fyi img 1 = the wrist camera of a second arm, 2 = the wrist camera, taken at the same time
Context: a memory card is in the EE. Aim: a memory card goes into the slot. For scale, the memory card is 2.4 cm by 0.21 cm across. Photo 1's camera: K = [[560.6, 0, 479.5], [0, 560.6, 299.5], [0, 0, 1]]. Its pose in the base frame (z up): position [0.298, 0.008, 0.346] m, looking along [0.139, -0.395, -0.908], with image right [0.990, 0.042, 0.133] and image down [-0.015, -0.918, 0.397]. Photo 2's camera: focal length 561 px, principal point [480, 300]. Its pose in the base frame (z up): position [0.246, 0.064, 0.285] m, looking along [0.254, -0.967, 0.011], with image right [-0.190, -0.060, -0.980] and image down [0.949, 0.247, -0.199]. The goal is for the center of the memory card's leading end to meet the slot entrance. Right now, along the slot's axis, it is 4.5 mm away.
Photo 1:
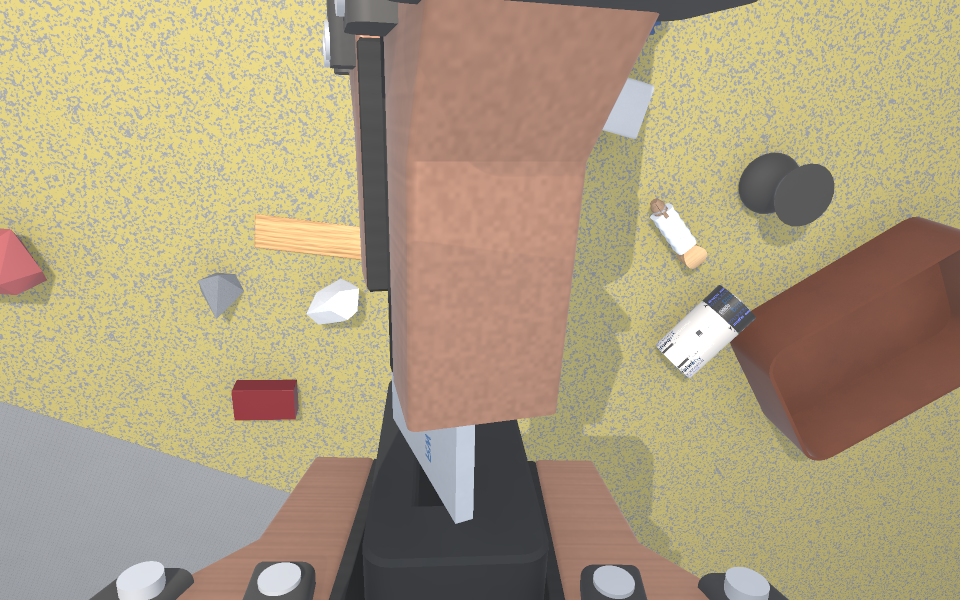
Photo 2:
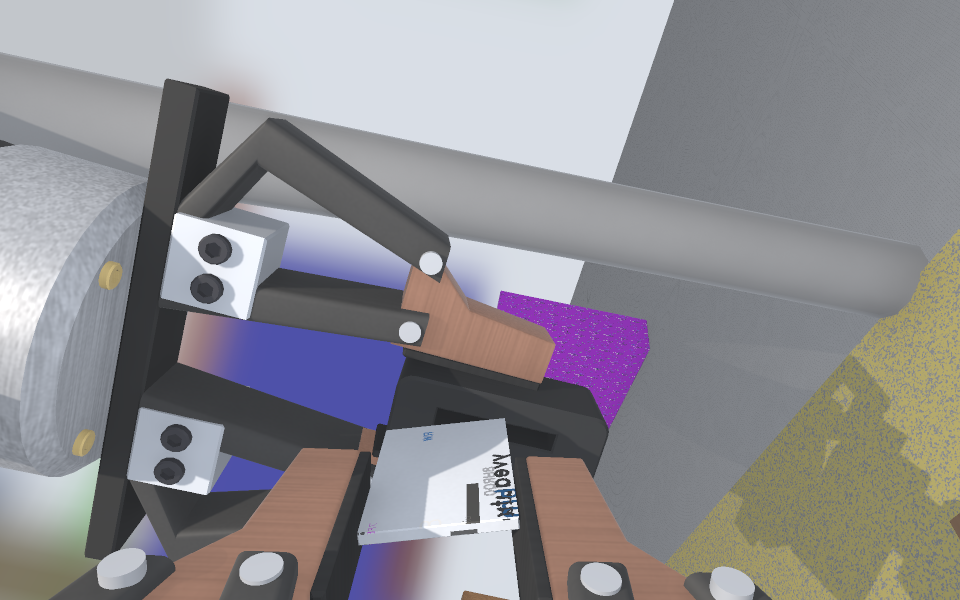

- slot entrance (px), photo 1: [430, 445]
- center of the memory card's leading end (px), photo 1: [427, 462]
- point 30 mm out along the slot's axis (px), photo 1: [431, 248]
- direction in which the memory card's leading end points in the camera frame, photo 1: [-0.02, 0.95, 0.32]
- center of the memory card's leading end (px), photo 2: [446, 428]
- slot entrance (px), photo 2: [495, 430]
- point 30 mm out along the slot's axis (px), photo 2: [501, 521]
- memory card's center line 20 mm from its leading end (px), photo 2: [442, 485]
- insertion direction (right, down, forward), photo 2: [-0.01, -0.26, 0.97]
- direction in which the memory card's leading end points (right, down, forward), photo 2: [-0.02, -0.25, 0.97]
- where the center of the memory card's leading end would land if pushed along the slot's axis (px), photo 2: [447, 418]
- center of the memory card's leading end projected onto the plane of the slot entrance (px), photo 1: [427, 491]
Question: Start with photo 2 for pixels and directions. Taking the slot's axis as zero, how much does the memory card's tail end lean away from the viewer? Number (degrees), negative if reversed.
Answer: -0.3
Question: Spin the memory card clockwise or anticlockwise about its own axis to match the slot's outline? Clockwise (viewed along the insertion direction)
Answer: clockwise
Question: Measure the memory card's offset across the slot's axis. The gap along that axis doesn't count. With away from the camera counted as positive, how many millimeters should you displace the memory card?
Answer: 2.8 mm
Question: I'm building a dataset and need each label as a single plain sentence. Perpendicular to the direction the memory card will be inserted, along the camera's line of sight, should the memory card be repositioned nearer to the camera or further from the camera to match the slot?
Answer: It should be repositioned further from the camera.
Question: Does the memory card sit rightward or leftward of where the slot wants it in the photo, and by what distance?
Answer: Leftward, 10.1 mm
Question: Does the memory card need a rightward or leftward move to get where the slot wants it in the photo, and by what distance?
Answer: Rightward, 10.1 mm
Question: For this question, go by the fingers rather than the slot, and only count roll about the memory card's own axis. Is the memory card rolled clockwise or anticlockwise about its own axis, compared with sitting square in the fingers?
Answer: anticlockwise
